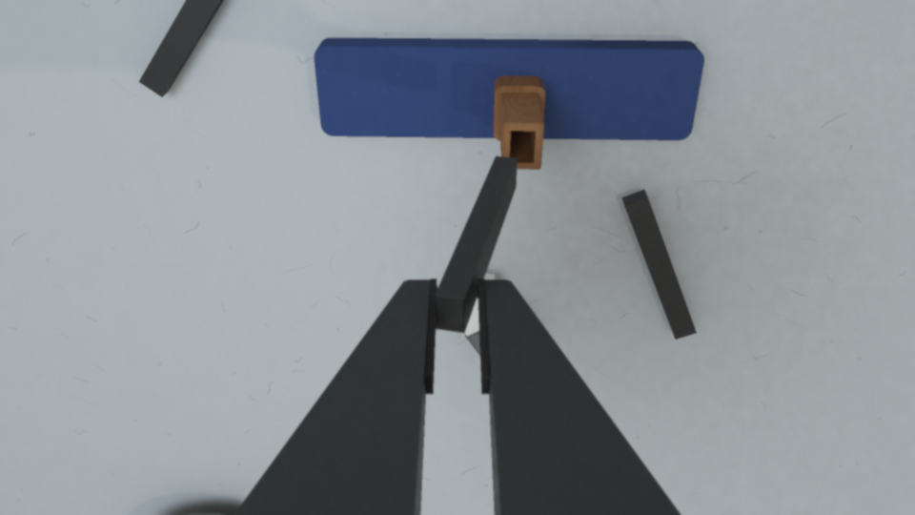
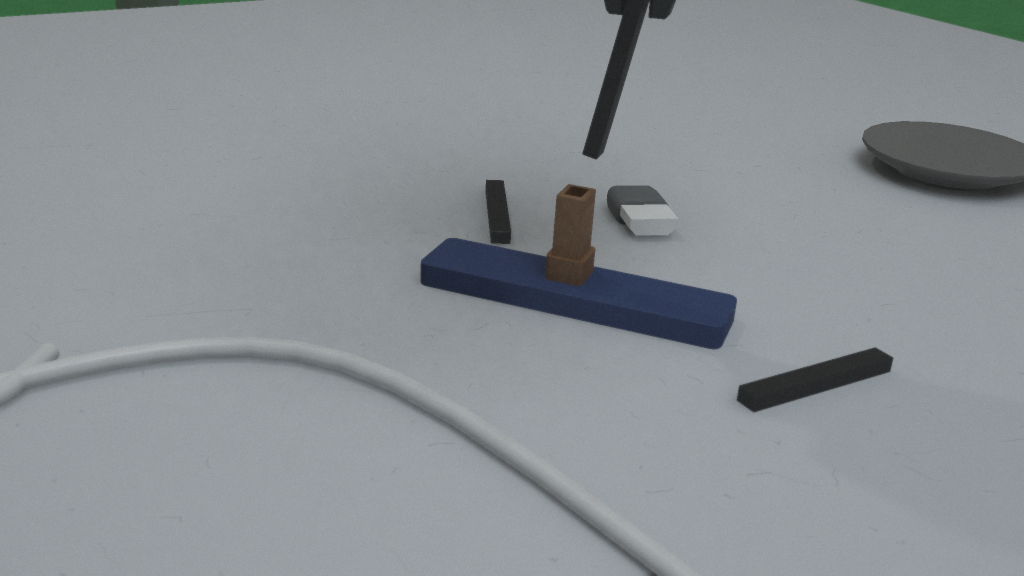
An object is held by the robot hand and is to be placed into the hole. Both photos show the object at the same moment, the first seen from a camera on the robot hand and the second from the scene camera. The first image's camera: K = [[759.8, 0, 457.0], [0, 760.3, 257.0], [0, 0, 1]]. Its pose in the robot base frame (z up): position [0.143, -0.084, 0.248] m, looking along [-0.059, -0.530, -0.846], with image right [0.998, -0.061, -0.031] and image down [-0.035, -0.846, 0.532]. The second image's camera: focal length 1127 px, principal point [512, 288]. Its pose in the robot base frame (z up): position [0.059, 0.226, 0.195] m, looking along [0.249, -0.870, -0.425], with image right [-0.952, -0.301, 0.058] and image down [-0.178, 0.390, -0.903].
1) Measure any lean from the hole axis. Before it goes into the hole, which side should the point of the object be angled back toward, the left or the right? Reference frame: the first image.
It should be angled back toward the left.
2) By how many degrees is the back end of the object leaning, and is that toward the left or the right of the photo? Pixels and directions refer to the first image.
10.9°, toward the left.
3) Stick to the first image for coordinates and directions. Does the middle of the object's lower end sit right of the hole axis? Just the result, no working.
No
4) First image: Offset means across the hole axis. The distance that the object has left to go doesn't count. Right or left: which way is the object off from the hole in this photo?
It's off to the left.
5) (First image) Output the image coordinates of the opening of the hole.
[522, 147]
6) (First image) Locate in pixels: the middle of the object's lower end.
[506, 171]
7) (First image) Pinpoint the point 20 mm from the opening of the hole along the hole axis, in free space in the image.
[525, 177]
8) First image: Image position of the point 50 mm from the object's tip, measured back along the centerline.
[467, 269]
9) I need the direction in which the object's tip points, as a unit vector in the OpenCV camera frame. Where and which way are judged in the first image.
[0.22, -0.52, 0.83]
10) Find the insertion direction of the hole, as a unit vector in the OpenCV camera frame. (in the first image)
[0.03, -0.53, 0.85]
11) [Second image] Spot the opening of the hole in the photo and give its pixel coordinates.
[576, 191]
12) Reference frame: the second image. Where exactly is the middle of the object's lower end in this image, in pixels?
[592, 154]
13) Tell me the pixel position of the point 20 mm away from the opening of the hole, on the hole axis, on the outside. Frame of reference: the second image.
[580, 142]
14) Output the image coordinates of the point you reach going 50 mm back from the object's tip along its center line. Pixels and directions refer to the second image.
[630, 27]
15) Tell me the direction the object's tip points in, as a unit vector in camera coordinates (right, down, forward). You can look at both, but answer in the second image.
[-0.23, 0.85, 0.47]
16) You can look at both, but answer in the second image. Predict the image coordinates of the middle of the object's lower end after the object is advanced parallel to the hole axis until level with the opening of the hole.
[588, 193]
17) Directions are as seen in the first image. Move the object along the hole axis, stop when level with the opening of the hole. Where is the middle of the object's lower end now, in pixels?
[504, 146]
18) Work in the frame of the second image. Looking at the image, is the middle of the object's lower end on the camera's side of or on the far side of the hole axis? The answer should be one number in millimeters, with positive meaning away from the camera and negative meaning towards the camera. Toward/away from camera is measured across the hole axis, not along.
-1.3
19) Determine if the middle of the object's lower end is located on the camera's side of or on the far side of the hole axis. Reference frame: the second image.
Camera's side
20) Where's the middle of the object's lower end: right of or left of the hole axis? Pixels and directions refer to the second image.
Right
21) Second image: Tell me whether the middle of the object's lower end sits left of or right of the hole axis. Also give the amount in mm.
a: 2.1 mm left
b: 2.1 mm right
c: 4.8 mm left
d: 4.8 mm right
d
